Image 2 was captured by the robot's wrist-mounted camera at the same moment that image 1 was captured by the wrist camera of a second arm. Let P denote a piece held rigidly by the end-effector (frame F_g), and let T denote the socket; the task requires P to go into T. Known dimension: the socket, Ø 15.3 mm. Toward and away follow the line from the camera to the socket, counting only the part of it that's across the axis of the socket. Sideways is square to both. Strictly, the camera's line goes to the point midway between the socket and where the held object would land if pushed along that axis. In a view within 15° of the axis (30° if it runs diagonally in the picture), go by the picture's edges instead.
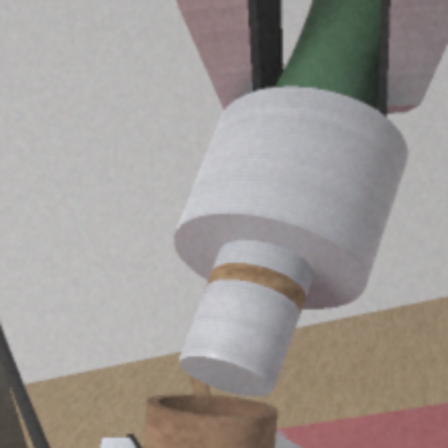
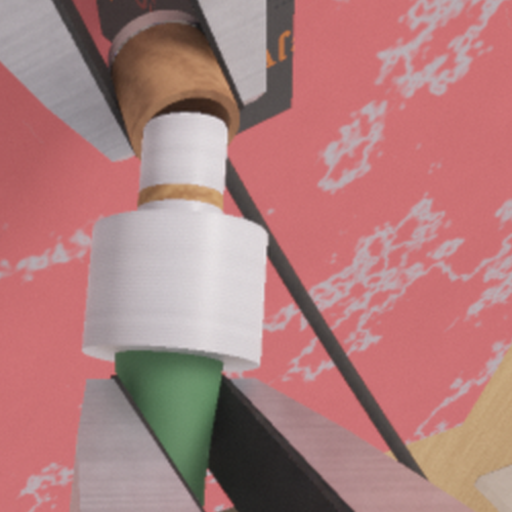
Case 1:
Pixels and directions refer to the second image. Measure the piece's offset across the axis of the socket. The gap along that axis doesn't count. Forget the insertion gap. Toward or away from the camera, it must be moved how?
Away from the camera
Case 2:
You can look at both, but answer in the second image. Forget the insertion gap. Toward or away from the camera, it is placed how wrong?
Too much toward the camera
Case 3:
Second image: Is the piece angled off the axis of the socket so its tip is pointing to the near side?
Yes
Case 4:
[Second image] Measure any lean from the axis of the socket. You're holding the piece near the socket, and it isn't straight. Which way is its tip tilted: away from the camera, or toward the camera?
toward
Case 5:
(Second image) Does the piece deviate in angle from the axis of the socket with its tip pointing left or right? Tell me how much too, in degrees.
Right, 22°
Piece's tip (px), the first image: (224, 376)
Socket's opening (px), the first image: (211, 404)
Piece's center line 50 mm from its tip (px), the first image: (330, 85)
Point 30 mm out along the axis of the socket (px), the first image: (225, 200)
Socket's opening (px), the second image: (185, 132)
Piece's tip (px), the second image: (185, 127)
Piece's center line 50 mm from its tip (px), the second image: (163, 427)
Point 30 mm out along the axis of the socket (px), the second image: (232, 259)
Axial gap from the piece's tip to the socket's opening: 5 mm
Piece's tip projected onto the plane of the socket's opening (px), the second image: (177, 107)
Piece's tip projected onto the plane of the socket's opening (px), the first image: (222, 413)
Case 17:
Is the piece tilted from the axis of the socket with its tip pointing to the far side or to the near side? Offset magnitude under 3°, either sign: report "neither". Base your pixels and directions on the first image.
Near side
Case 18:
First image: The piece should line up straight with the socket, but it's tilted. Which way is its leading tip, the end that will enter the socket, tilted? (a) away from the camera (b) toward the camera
b
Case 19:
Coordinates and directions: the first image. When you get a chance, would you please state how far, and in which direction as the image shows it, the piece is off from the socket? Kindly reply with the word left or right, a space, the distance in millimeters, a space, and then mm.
right 2 mm
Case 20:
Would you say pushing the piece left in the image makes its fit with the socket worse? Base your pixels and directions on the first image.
No
